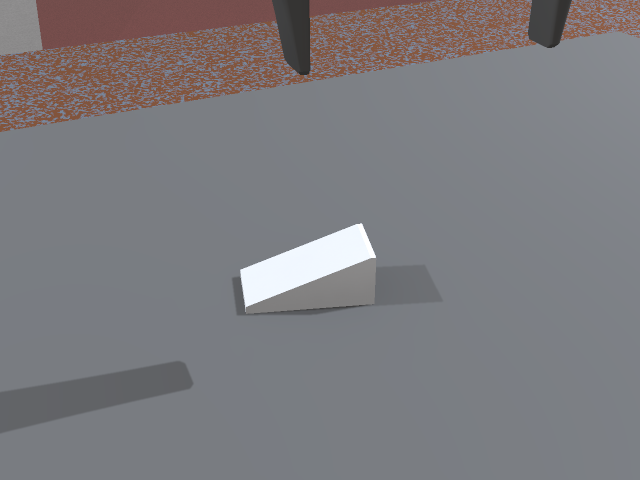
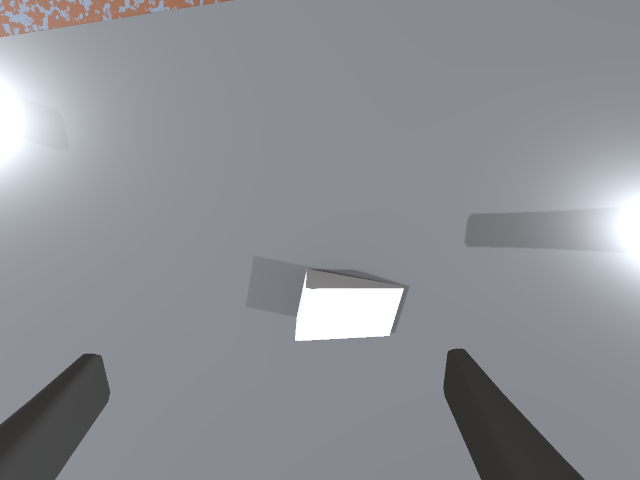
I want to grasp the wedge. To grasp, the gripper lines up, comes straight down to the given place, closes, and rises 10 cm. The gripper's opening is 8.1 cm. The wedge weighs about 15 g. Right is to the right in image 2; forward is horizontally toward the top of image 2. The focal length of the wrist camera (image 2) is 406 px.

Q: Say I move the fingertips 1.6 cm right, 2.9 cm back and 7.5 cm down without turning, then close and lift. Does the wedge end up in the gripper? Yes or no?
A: No
